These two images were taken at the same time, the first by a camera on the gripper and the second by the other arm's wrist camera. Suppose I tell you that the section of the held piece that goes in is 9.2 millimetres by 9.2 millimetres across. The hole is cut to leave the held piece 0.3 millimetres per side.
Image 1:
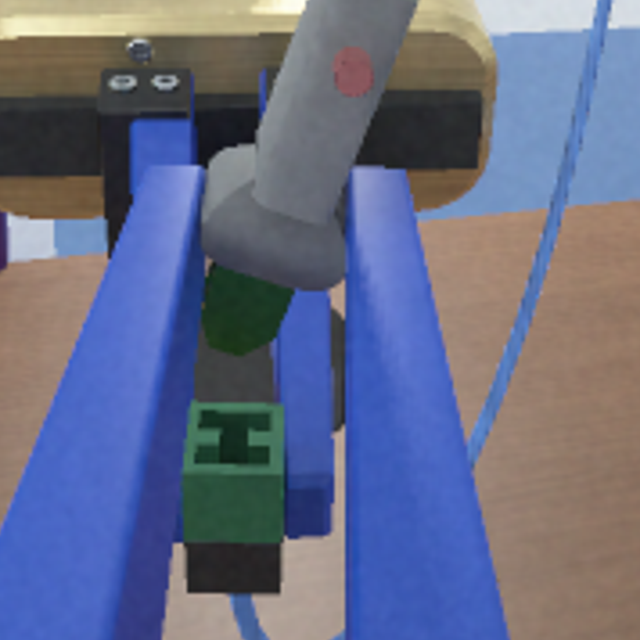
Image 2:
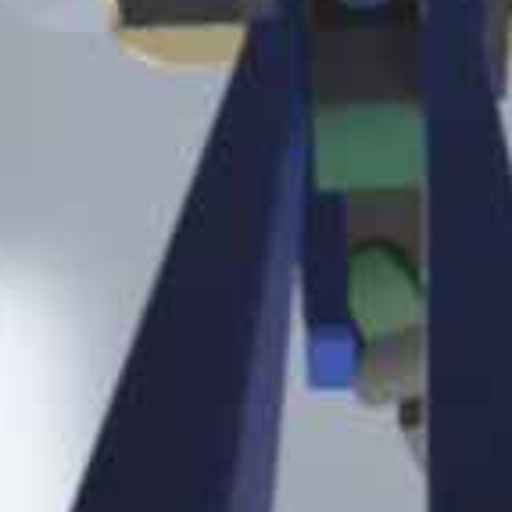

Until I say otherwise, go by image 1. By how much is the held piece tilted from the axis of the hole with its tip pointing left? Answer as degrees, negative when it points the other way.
20
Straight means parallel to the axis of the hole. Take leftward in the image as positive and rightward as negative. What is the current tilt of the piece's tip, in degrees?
20°
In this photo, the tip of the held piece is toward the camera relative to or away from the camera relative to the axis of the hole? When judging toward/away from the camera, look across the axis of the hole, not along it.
Toward
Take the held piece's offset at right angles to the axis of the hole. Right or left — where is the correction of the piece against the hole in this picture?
Right
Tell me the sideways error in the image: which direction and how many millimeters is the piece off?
Left, 0.8 mm
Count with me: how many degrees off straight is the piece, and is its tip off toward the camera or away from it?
10 degrees, toward the camera.
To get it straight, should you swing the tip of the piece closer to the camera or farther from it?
farther
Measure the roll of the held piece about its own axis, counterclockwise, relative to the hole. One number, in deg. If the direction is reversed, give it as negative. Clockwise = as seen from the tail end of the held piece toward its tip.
0
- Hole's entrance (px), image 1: [233, 437]
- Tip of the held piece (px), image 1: [225, 343]
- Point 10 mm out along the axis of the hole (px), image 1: [232, 380]
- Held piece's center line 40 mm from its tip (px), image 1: [344, 38]
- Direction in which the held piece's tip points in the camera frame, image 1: [-0.34, 0.86, 0.39]
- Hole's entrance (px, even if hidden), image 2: [367, 153]
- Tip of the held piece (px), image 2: [366, 245]
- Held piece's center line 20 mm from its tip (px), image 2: [415, 354]
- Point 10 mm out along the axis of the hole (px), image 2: [369, 212]
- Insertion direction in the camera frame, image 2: [0.00, -0.80, -0.60]
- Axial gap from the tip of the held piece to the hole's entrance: 20.5 mm
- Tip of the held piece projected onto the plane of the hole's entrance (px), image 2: [363, 129]
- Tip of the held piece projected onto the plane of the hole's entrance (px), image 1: [228, 464]
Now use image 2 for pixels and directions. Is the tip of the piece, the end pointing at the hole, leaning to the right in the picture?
No
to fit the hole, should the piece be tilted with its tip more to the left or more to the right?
right
